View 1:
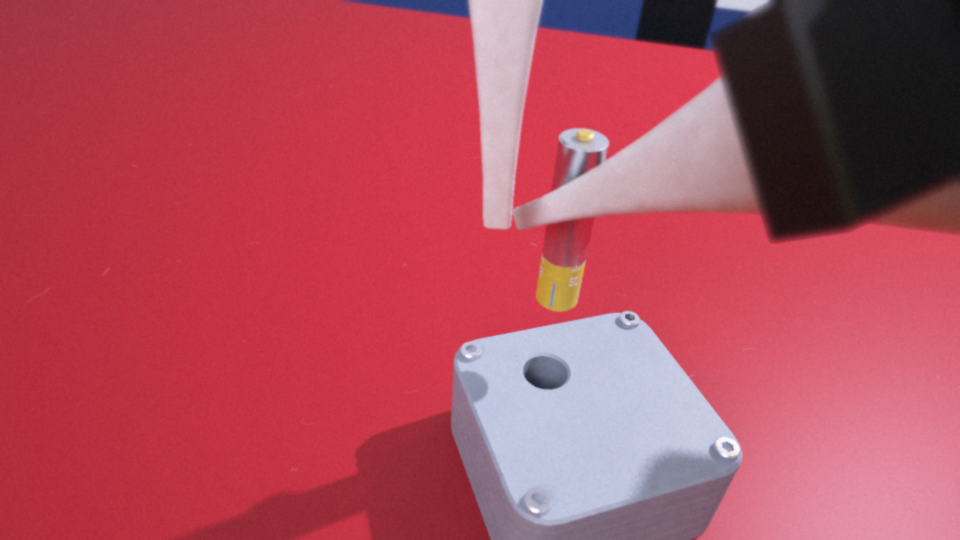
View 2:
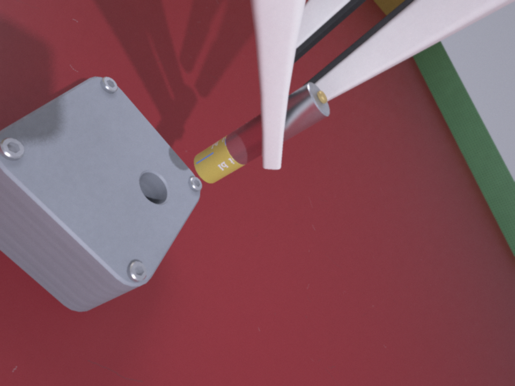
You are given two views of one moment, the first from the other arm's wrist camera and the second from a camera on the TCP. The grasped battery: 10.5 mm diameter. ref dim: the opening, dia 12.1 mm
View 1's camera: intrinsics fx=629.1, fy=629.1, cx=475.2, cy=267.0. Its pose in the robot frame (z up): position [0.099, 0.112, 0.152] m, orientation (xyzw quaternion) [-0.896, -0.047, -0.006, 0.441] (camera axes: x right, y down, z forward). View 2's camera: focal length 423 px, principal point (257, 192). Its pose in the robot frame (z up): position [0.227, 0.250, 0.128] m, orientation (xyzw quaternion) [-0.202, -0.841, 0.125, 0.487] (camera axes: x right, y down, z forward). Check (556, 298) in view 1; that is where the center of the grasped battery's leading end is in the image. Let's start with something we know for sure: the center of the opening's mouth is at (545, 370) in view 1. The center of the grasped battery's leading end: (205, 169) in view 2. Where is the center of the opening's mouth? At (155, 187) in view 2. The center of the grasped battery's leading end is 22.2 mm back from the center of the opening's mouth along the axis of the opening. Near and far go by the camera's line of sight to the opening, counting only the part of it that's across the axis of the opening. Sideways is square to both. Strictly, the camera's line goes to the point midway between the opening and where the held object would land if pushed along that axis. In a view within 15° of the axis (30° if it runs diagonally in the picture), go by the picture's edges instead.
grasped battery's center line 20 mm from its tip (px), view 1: (567, 233)
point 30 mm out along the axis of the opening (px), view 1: (560, 284)
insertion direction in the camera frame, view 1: [-0.05, 0.79, 0.61]
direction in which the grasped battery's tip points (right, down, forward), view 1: [-0.05, 0.79, 0.61]
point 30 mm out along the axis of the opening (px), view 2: (217, 147)
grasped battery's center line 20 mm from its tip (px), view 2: (252, 140)
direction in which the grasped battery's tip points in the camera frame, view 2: [-0.77, 0.41, 0.49]
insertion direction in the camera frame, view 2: [-0.77, 0.41, 0.49]
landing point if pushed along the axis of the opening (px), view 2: (159, 196)
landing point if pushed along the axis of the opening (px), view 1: (545, 360)
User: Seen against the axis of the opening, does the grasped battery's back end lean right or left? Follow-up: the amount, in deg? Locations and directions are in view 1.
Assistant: 0°
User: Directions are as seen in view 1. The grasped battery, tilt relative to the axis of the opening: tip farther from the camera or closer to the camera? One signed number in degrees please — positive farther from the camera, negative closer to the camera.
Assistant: 0
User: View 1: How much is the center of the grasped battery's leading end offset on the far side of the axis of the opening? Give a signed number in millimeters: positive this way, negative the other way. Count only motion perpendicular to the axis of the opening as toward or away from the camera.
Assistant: 4
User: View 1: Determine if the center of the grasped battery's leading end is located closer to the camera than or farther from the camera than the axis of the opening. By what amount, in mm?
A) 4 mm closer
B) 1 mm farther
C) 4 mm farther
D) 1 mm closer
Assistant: C
